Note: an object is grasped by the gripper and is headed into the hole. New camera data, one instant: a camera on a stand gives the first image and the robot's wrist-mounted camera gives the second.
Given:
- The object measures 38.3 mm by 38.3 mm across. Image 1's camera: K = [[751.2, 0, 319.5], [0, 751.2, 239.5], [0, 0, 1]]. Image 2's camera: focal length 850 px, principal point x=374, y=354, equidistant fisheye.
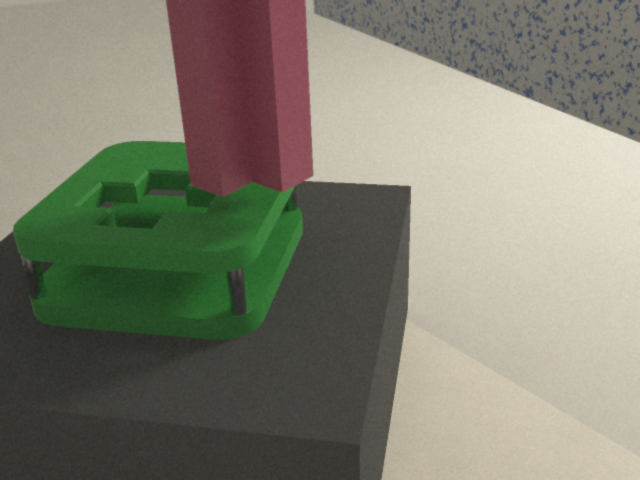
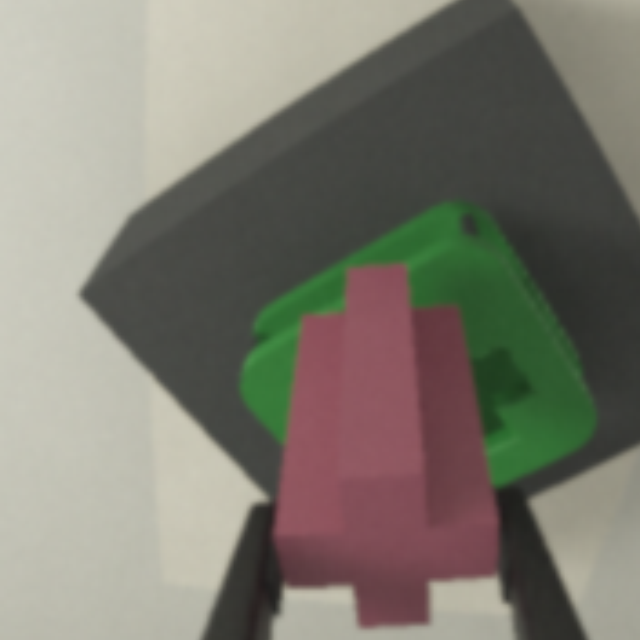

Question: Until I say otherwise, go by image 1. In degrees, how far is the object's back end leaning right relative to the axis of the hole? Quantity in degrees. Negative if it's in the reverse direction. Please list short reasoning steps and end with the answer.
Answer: Leading end at x=252, y=168
30 mm back along its center line: x=243, y=74
If it were straight, that would be at x=244, y=73
The difference has a component of 1.0 px left
At about 3.43 px/mm, that's 1.0 / 3.43 = 0.3 mm
Its back end leans asin(0.3 / 30) = 1° that way, so its leading end points right
Answer: -1
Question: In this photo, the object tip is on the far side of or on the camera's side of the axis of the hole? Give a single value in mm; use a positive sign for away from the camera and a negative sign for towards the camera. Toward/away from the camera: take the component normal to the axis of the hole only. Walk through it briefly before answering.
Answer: Image 1: leading end at x=252, y=168, hole at x=149, y=196
Image 2: leading end at x=382, y=334, hole at x=453, y=403
Let g be the gap along the axis, d the offset away from image 1's camera, and s the offset to the right in image 1
s ≈ 33.1 mm
In image 1 it looks 4.3 mm out along the axis: 0.92 g + 0.4 d - 0.03 s = 4.3
In image 2 it looks -15.7 mm across the axis (right is positive): -0.68 d - 0.73 s = -15.7
Solving: g = 11.2 mm, d = -12.4 mm
Answer: -12.4
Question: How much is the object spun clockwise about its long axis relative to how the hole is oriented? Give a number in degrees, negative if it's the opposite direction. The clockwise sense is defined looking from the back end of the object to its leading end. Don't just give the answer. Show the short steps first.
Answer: Across its leading end, its midline runs from x=206, y=190 to x=293, y=149
Matched to the hole, that would run from x=234, y=195 to x=267, y=145
So it's rolled about 29° clockwise
Answer: 29
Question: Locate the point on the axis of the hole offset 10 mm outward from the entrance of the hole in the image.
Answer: x=145, y=168
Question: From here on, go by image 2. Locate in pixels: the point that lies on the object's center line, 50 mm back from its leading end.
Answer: x=385, y=460
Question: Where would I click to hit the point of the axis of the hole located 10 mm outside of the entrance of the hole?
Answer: x=455, y=425
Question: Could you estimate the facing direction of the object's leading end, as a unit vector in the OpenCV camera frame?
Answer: [-0.01, -0.53, 0.85]
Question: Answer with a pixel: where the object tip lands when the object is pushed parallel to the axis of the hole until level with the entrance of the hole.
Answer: x=382, y=312
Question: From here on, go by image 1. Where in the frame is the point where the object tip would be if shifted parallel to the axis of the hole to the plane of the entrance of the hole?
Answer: x=254, y=201
